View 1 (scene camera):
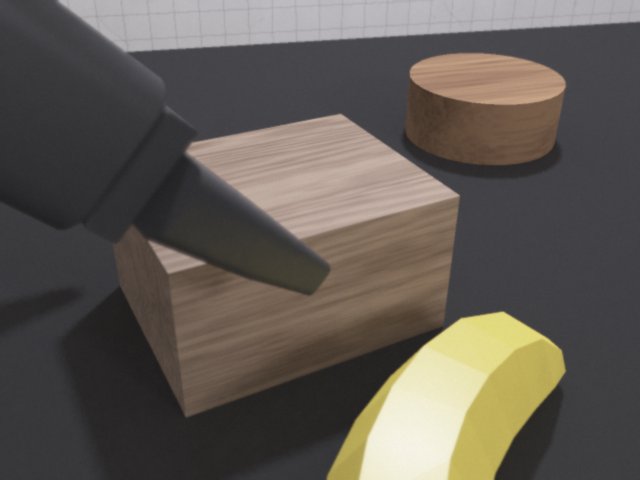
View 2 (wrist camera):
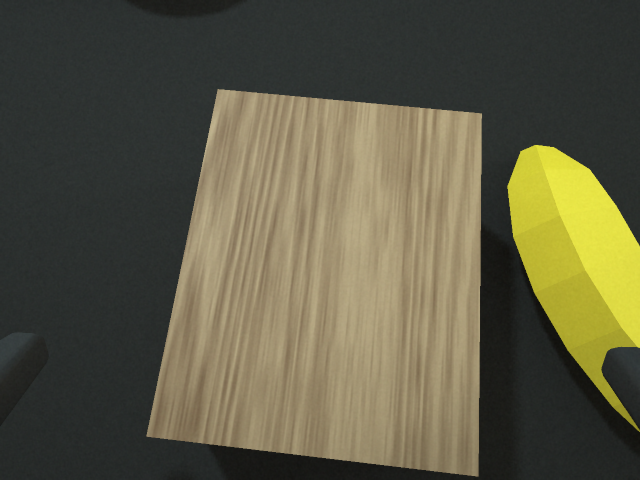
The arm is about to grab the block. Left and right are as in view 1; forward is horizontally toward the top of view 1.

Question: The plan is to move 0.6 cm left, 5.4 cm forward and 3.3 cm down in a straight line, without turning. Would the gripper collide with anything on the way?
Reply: Yes.
